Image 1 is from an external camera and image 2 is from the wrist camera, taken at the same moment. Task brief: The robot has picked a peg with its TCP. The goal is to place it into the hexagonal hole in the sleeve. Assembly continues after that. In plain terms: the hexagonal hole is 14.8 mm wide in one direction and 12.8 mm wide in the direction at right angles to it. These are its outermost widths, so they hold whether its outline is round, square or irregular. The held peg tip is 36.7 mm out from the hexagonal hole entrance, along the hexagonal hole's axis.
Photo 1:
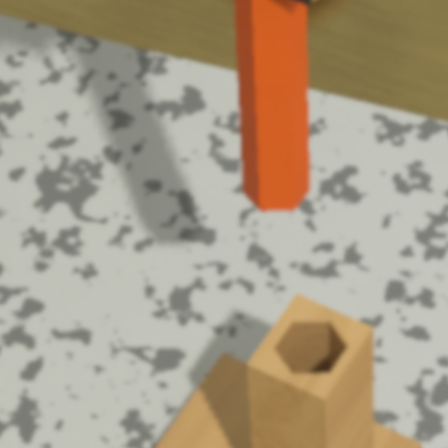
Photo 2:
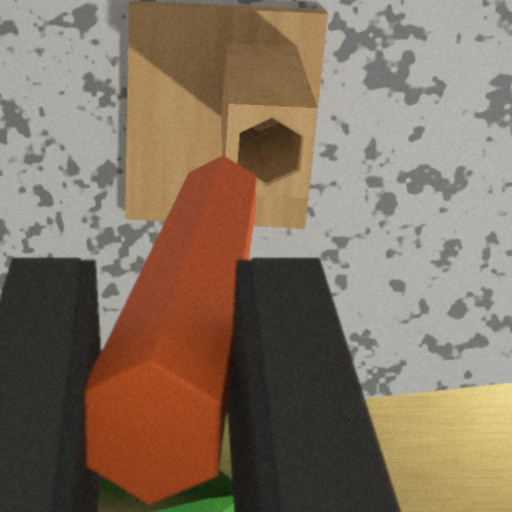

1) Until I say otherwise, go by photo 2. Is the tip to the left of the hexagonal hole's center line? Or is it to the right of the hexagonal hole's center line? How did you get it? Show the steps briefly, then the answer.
Tip at (221, 192), hexagonal hole at (269, 151)
Gap along the axis ≈ 36.7 mm
Pushed straight in, it lands at (220, 120)
Its miss has a component of 45.6 px left
Scale that way ≈ 4.82 px/mm
Offset = 45.6 / 4.82 = 9.5 mm
So: Left
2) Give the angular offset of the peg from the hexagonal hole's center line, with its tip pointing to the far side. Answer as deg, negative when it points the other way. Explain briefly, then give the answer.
If it were straight, the peg would be seen about 24° from end-on
It's seen about 15° from end-on
Its back end leans 24 - 15 = 9° to the near side, so its tip points to the far side
So: 9
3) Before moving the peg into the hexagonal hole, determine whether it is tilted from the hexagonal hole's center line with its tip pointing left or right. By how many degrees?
Right, 4°
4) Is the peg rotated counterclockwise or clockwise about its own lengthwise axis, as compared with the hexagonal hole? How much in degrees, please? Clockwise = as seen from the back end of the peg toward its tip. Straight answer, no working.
Counterclockwise, 2°
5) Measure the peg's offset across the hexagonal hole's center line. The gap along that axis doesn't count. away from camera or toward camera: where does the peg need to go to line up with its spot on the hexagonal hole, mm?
away from camera, 8.0 mm
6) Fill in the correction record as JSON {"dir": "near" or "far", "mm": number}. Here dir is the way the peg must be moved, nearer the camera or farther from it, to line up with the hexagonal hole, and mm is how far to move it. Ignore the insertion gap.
{"dir": "far", "mm": 8.0}
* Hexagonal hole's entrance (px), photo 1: (310, 345)
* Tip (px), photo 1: (276, 192)
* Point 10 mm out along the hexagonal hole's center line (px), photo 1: (309, 317)
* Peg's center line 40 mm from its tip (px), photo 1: (270, 30)
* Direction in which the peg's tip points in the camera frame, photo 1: [0.02, 0.72, 0.69]
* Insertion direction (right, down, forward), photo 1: [0.02, 0.58, 0.82]
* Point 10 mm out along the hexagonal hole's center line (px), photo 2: (272, 170)
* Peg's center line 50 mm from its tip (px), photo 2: (189, 301)
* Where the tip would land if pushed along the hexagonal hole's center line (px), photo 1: (281, 302)
